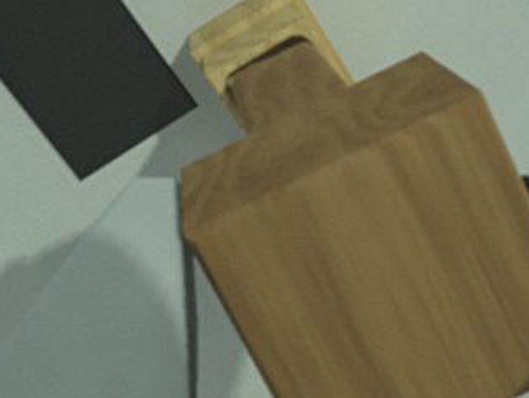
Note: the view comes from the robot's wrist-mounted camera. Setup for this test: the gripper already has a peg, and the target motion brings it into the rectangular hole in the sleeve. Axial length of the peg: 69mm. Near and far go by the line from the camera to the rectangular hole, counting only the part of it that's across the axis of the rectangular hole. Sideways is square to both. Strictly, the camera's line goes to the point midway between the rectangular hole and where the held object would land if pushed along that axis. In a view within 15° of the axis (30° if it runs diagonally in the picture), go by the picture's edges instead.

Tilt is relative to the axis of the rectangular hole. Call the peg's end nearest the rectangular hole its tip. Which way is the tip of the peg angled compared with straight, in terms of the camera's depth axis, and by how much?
Away from the camera, 4°
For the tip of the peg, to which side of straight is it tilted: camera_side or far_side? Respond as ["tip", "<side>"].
["tip", "far_side"]
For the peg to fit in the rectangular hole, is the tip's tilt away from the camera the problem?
Yes
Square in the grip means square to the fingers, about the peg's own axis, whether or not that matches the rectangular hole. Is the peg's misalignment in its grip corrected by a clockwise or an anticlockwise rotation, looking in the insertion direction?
Clockwise
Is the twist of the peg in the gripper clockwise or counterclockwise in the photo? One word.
counterclockwise
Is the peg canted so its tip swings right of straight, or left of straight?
Left
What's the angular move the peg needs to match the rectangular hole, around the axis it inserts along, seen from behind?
6 degrees counterclockwise
